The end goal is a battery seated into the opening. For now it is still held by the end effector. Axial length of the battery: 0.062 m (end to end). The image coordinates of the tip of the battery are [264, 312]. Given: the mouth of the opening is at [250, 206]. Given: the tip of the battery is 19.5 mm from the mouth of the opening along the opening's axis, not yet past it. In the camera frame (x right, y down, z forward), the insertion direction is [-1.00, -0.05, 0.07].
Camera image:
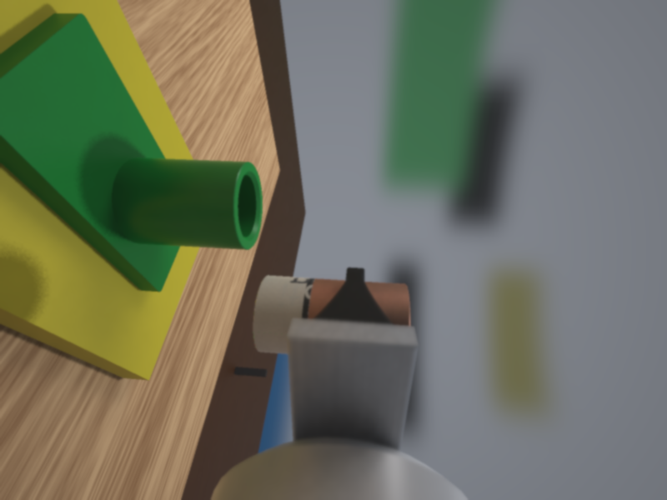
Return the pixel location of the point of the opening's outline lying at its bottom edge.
[248, 237]
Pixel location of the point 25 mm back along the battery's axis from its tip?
[320, 316]
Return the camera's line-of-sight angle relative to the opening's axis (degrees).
72
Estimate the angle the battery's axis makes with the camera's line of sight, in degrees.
75
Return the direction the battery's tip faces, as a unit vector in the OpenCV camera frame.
[-1.00, -0.05, 0.07]
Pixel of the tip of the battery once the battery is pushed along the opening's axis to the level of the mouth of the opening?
[221, 309]
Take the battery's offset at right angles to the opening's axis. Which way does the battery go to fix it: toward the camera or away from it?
Away from the camera, 30.1 mm.
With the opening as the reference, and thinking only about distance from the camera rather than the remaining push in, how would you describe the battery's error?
Closer to the camera than the target
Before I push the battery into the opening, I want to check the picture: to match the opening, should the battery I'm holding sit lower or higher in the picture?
higher
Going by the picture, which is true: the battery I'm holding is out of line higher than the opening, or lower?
lower
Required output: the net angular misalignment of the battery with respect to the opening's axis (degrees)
0
